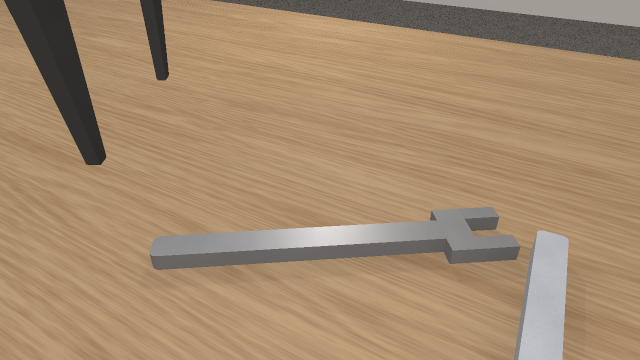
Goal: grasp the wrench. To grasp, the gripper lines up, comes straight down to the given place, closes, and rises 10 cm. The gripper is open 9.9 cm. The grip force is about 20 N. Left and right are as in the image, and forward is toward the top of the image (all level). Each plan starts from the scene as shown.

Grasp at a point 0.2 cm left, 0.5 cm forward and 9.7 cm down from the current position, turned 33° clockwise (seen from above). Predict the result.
It slips out as the fingers close.

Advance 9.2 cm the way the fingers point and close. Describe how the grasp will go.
It swings in the fingers, since they grip too far from its center of mass.

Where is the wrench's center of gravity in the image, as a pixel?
(350, 241)

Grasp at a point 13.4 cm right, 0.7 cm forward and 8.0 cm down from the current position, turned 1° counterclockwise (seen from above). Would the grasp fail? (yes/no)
yes

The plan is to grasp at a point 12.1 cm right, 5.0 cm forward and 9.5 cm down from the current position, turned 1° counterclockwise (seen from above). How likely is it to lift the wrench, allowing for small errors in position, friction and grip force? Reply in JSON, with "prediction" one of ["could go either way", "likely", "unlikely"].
{"prediction": "unlikely"}

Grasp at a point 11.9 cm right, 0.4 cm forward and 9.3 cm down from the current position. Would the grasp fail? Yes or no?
No

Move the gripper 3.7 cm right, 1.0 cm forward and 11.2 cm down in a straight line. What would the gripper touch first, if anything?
The table

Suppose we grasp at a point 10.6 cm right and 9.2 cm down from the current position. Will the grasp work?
Yes

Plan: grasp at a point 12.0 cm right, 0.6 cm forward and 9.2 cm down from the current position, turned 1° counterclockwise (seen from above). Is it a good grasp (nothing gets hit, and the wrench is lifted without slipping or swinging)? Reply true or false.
true

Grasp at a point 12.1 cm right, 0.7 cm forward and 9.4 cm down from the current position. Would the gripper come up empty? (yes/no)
no

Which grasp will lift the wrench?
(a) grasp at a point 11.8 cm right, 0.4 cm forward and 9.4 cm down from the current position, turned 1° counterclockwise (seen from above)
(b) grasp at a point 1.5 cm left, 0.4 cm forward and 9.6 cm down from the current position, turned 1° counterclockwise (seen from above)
(a)

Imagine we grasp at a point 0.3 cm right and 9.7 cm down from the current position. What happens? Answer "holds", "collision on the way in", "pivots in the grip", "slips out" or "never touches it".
pivots in the grip

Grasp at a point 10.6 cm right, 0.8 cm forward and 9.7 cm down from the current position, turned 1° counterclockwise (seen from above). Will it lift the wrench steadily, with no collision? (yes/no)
yes
